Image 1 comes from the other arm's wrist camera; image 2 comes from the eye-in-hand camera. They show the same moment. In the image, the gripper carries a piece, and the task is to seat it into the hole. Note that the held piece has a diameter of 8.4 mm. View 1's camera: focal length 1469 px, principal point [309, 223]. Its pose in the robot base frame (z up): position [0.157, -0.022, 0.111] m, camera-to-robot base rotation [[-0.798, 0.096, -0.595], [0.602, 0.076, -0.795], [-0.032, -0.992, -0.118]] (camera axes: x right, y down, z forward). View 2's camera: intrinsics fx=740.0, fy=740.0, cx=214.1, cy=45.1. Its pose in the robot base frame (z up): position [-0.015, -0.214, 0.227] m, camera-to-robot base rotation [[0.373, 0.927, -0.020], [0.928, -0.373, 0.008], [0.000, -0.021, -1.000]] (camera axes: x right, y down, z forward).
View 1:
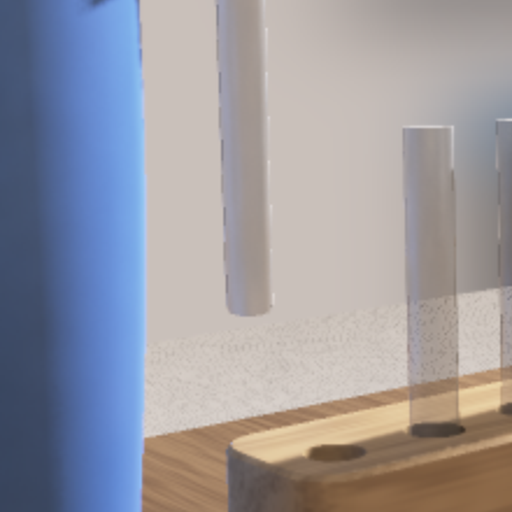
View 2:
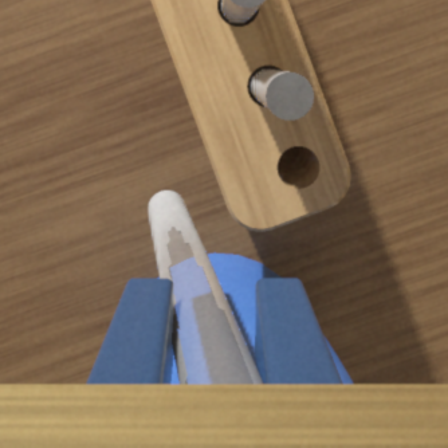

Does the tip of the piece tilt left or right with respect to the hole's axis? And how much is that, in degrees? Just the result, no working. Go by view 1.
0.6° left

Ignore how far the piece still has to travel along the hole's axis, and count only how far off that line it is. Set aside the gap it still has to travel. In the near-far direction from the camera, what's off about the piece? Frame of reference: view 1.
It's too far from the camera.

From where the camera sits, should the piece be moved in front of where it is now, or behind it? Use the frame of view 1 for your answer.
in front

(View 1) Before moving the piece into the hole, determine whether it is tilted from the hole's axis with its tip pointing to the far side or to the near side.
Far side
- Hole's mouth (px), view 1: [334, 452]
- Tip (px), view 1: [249, 309]
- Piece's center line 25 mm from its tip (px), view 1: [245, 173]
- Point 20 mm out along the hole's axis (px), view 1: [330, 330]
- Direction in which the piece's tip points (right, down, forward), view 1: [0.02, 0.97, 0.25]
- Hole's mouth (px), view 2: [298, 167]
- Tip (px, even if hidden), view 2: [166, 208]
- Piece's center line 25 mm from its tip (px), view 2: [175, 238]
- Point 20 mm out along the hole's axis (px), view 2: [308, 180]
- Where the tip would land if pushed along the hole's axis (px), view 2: [171, 193]
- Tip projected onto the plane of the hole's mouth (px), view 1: [253, 412]

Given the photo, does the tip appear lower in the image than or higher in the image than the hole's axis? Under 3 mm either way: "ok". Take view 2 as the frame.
Lower

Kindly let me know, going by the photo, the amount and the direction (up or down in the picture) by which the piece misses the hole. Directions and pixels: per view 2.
Down, 6.3 mm
